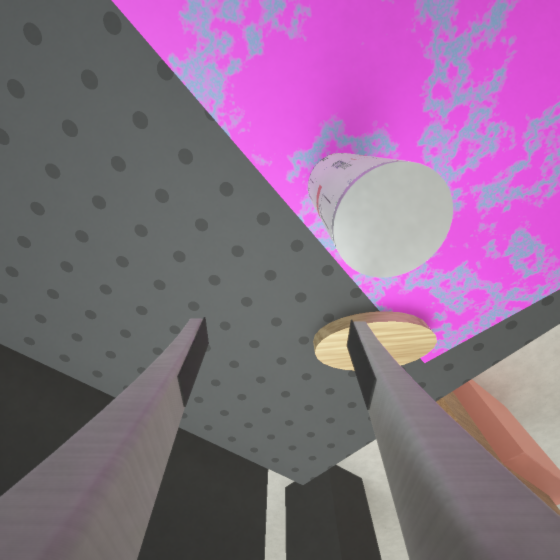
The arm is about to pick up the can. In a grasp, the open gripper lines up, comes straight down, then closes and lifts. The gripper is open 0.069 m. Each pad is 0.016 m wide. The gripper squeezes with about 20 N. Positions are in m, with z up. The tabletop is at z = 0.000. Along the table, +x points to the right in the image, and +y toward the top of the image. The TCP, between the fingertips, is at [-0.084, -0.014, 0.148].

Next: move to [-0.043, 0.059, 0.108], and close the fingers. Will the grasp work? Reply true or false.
false
